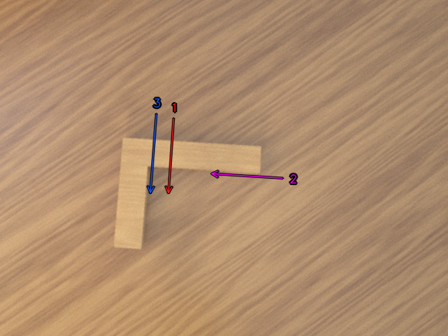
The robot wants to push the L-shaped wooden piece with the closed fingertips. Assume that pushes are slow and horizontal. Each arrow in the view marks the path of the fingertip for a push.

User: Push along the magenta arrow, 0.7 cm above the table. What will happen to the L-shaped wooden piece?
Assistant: It slides along with almost no turn.
